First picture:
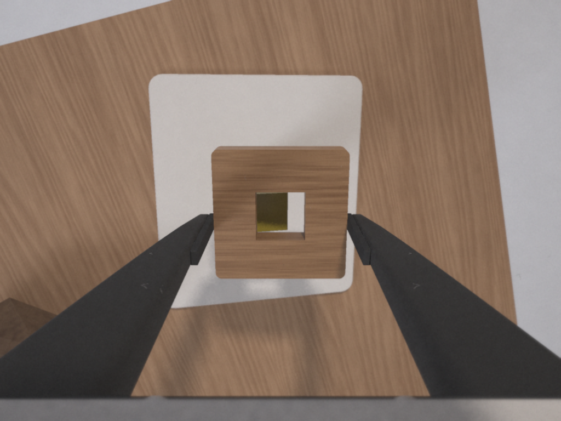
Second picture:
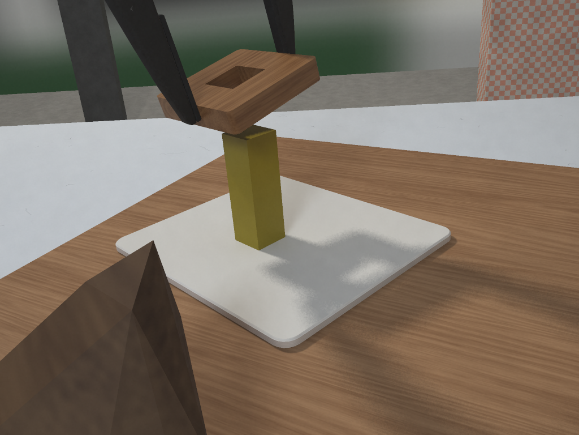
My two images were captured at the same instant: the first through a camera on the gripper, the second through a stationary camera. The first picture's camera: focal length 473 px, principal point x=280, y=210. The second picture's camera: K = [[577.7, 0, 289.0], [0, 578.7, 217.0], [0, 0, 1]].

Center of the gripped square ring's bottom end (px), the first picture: x=280, y=209
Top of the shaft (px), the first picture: x=268, y=212
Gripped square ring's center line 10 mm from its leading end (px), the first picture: x=280, y=216
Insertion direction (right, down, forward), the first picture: [-0.23, -0.26, 0.94]
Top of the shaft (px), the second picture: x=248, y=131
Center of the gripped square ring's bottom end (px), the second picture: x=241, y=98
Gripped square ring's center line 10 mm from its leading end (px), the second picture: x=234, y=76
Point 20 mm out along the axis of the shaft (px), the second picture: x=243, y=86
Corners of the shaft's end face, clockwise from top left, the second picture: x=221, y=133, x=250, y=123, x=275, y=129, x=246, y=140
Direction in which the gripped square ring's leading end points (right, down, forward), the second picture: [0.24, 0.80, 0.56]
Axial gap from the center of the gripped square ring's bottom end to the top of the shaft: 14 mm
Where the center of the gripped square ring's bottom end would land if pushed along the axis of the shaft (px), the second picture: x=244, y=128
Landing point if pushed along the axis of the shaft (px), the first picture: x=273, y=201

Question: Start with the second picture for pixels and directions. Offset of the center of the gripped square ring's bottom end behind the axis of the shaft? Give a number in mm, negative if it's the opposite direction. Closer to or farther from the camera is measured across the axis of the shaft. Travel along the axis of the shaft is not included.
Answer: +5

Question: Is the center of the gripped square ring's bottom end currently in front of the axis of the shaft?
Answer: No

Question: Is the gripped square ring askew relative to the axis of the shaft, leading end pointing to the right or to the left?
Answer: Right

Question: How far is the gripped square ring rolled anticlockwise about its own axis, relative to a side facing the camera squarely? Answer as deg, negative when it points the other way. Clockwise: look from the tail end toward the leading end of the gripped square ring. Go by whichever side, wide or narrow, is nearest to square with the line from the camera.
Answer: +35

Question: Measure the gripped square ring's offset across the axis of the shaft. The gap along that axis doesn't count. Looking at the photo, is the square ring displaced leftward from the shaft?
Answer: Yes

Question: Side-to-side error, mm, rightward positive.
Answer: -2 mm

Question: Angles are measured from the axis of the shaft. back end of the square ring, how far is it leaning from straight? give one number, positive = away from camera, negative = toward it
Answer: -8°

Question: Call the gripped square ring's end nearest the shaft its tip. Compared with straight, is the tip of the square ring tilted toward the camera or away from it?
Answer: The tip is tilted 8° away from the camera.
